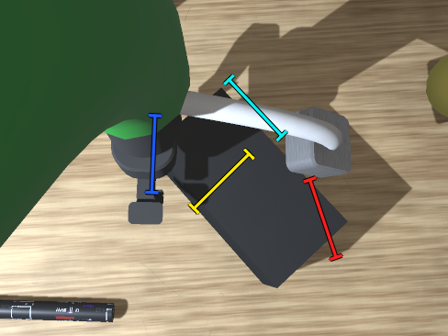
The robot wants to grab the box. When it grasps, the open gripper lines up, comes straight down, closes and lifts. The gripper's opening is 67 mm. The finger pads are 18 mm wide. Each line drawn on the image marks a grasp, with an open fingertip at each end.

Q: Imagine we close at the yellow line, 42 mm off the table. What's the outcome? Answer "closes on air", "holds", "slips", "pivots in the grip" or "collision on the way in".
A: collision on the way in
